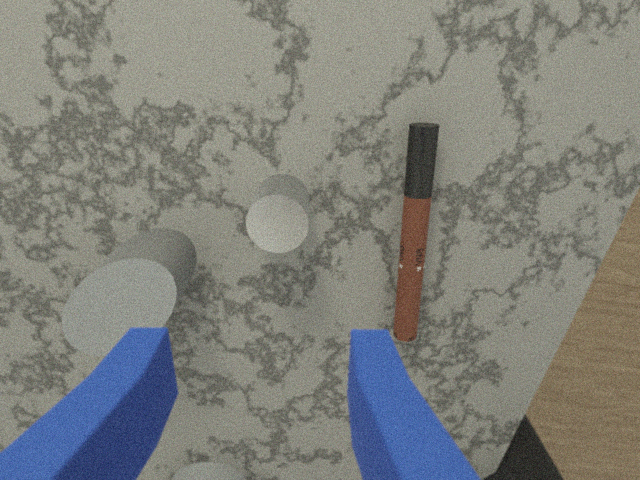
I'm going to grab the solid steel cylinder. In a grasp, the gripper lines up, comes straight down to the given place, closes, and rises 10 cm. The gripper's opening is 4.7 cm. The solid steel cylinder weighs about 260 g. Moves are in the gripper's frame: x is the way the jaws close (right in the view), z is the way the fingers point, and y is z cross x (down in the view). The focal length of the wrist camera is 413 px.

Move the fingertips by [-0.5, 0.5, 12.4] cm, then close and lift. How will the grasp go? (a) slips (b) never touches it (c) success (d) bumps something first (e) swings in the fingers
c

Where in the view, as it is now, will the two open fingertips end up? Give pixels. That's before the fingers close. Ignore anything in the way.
[236, 215] and [322, 216]

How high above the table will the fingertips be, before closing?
2.7 cm

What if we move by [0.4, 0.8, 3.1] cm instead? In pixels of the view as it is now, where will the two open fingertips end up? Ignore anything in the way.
[217, 319] and [353, 321]
